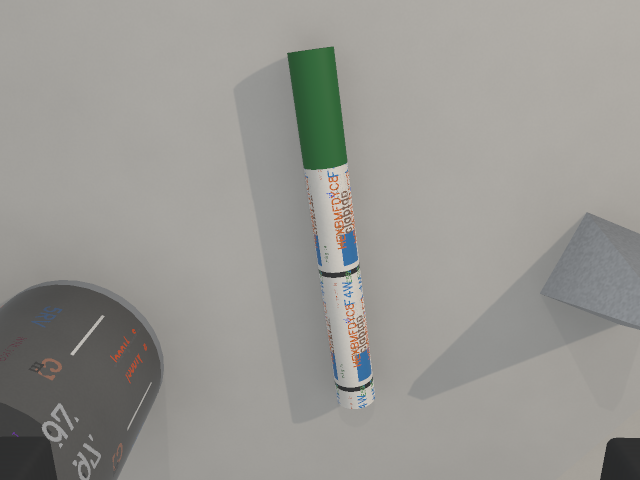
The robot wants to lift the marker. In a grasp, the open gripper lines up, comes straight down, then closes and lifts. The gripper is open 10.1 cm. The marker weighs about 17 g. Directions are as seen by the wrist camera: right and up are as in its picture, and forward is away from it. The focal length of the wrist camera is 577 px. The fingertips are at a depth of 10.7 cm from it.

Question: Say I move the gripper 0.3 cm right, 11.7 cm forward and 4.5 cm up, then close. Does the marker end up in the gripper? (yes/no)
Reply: yes
